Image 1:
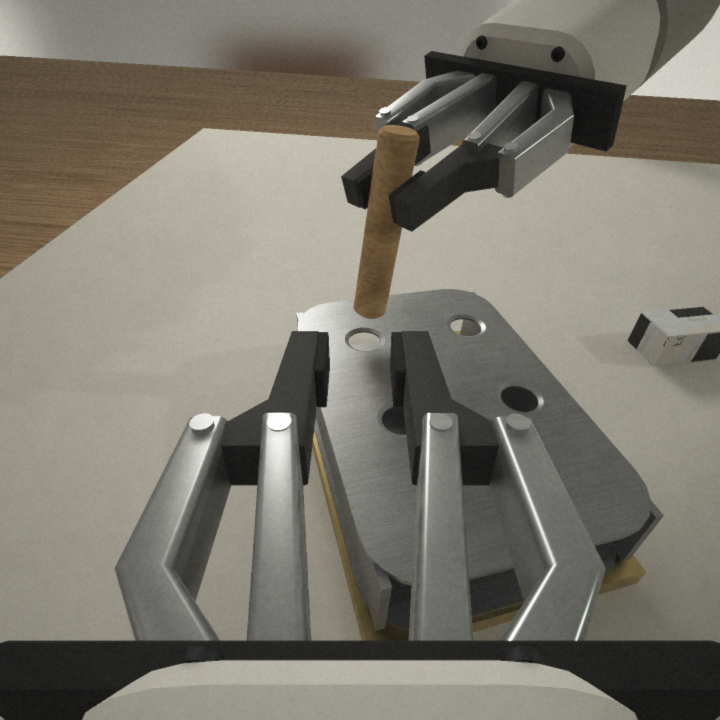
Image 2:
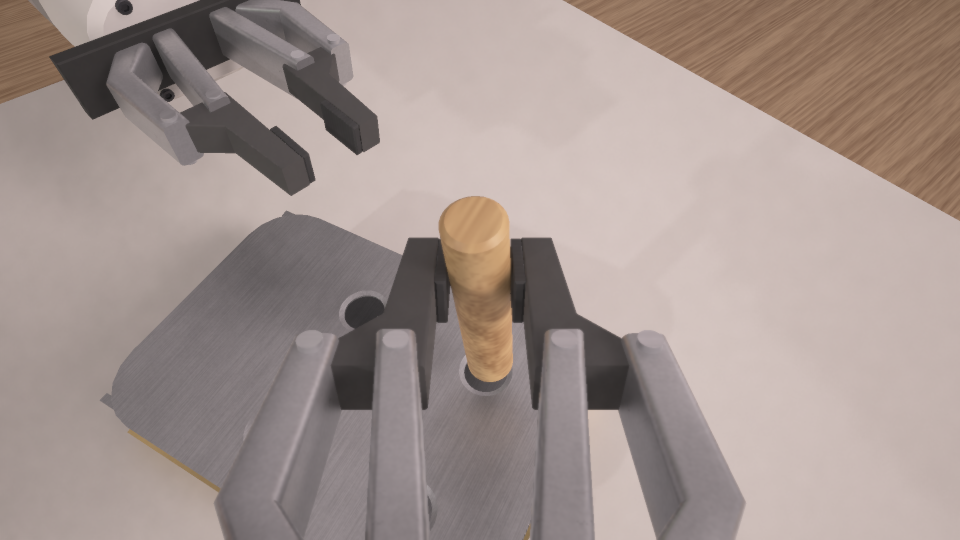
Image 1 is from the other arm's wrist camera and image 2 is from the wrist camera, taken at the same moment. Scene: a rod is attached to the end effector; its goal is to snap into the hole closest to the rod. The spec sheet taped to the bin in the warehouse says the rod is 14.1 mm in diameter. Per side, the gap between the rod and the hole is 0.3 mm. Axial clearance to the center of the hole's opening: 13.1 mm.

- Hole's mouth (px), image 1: (364, 339)
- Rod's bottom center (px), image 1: (369, 311)
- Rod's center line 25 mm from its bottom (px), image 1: (378, 259)
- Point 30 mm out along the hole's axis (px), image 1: (368, 280)
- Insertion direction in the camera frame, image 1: [-0.04, 0.77, 0.64]
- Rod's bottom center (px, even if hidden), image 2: (490, 361)
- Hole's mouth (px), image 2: (485, 370)
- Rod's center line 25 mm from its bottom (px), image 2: (486, 327)
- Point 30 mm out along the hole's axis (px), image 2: (486, 326)
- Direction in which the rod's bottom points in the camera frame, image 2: [0.06, 0.52, 0.85]
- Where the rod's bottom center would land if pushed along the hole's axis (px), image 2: (489, 379)
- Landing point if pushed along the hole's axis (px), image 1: (367, 335)

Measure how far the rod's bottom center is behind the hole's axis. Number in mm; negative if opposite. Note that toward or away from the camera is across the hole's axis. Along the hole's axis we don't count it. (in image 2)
-3.0

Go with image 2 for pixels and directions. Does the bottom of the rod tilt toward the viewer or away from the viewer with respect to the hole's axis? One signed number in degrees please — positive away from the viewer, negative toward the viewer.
4

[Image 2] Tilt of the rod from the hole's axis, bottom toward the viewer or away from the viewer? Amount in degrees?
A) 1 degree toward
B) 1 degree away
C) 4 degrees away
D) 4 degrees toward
C

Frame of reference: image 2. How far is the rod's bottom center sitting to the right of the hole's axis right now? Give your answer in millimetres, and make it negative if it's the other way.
1.4

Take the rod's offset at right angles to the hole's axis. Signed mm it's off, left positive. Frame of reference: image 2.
-1.4 mm

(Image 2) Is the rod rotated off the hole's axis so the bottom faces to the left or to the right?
Right

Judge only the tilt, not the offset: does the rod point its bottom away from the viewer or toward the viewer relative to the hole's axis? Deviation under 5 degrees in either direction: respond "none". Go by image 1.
none

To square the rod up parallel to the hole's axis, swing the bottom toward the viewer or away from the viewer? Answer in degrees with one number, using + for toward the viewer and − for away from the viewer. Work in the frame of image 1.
0
